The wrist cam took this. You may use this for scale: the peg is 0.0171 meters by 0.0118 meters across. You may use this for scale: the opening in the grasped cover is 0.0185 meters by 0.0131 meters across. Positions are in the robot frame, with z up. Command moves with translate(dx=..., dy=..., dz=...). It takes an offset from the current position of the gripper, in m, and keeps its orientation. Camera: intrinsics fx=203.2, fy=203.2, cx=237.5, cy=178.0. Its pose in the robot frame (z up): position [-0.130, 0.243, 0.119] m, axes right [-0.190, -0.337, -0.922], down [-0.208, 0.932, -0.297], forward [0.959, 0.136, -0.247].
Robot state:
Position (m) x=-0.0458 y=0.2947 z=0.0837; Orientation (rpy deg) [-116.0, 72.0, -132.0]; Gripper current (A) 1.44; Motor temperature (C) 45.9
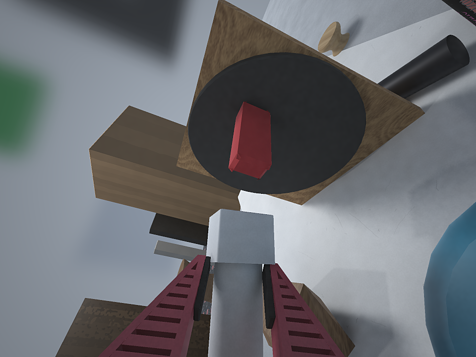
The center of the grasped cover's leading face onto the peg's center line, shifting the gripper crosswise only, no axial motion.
translate(dx=-0.0157, dy=-0.0175, dz=0.0062)
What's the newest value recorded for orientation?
[-116.0, 72.0, -132.0]
